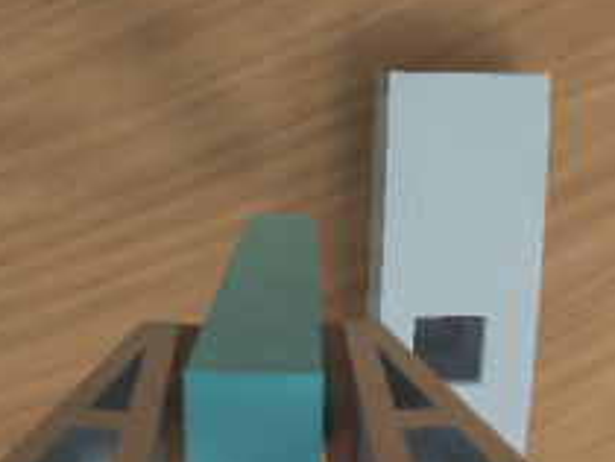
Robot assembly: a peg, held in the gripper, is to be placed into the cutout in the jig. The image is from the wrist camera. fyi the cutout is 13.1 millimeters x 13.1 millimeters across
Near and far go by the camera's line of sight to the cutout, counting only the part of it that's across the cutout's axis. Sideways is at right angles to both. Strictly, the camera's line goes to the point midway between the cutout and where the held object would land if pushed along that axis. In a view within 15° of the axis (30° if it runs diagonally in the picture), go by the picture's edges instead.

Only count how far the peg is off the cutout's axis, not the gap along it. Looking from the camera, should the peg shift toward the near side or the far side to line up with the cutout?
Far side

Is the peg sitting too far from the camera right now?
No

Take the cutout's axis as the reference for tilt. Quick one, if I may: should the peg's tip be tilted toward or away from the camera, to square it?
Toward

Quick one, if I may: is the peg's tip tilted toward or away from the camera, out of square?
Away

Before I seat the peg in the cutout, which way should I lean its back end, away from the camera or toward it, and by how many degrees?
Away from the camera, by 2 degrees.

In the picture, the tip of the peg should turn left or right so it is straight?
left

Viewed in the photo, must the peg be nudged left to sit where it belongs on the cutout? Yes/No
No

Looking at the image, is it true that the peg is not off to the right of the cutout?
Yes
